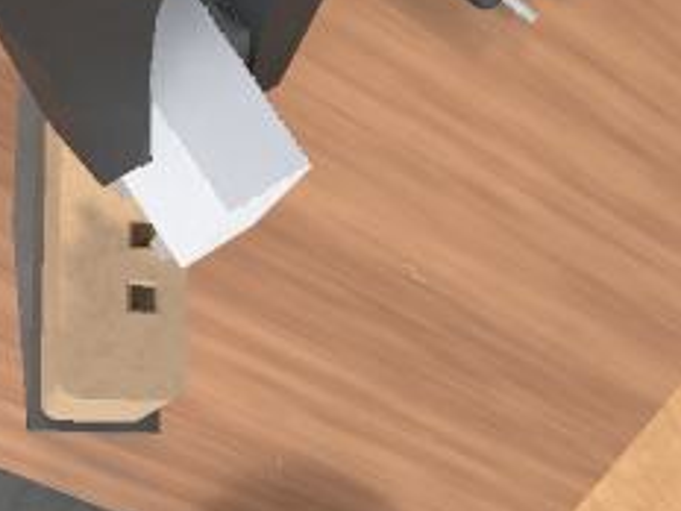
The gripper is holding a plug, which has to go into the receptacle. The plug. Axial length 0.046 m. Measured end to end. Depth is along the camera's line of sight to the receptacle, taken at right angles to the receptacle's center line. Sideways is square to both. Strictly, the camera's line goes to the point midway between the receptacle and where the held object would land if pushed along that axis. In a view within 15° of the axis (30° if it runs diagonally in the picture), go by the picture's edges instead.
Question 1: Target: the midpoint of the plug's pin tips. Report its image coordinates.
(124, 186)
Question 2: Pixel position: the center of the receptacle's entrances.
(143, 233)
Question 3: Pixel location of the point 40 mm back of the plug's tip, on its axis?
(174, 84)
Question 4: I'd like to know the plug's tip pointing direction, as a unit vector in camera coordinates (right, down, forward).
[-0.20, 0.18, 0.96]
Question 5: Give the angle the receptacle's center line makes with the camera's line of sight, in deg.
19 degrees
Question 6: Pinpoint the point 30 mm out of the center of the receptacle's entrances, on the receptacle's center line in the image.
(177, 179)
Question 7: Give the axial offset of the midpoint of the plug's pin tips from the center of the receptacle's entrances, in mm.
19 mm
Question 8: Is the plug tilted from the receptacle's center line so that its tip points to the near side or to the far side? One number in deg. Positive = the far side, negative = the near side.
0
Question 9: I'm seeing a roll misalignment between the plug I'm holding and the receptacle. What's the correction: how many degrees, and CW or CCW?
34° CW
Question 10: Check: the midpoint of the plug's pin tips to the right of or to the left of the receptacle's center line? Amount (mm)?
Left, 7 mm
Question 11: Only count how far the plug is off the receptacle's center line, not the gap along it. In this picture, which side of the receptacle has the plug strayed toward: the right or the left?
It has strayed toward the left.
